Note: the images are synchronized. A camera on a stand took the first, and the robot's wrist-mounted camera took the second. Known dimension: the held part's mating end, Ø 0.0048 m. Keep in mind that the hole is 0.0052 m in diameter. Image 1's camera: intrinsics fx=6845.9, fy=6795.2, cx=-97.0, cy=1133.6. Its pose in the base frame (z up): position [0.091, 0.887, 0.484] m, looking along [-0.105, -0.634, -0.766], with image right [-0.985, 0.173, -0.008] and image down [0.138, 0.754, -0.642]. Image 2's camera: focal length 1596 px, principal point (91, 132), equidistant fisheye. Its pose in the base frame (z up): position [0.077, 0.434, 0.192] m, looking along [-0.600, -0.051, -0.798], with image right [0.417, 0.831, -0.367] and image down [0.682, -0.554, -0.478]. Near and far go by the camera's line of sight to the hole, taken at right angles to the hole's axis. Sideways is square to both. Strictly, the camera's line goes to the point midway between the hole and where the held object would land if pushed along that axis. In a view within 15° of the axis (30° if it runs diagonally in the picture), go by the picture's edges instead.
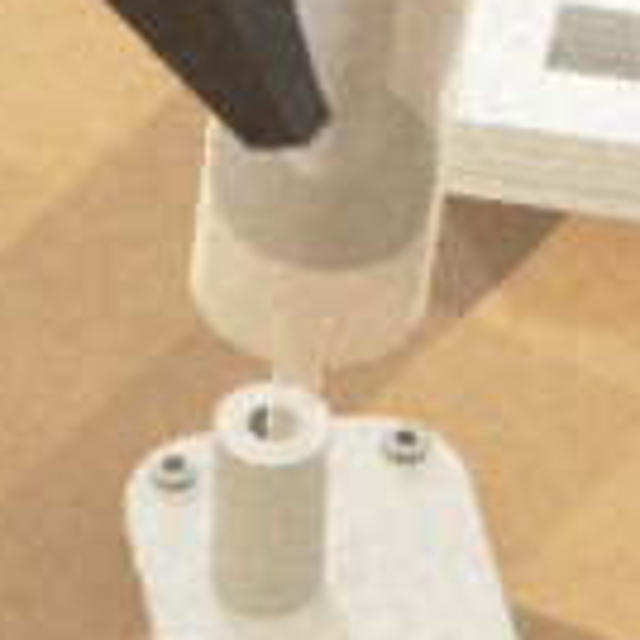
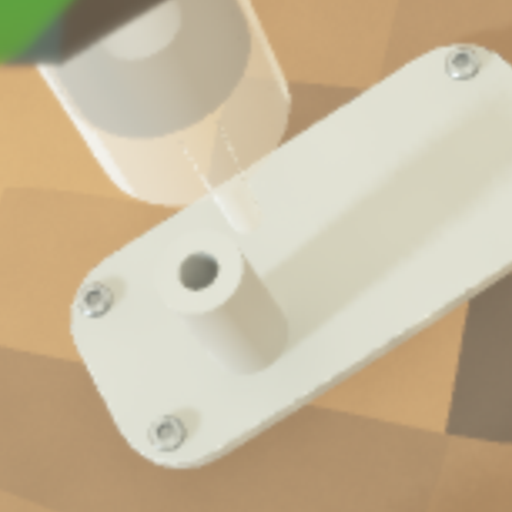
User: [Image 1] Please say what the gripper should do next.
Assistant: Tilt the held part's top 4° left and 2° to the far side, pivoting on its tip. Move the held part 1 mm left and 8 mm to the far side. Then push it straight in.
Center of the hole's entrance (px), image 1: (273, 423)
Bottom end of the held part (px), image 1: (285, 445)
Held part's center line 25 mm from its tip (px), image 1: (312, 258)
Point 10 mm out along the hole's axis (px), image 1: (276, 347)
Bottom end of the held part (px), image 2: (246, 218)
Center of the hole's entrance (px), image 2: (198, 271)
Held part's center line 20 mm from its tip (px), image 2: (196, 127)
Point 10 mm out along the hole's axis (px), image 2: (171, 236)
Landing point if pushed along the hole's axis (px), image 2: (258, 237)
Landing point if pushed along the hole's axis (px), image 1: (283, 484)
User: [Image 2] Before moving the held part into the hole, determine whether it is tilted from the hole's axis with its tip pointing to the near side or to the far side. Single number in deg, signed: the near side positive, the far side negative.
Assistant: 3
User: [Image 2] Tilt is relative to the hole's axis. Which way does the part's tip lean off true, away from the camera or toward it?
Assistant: Toward
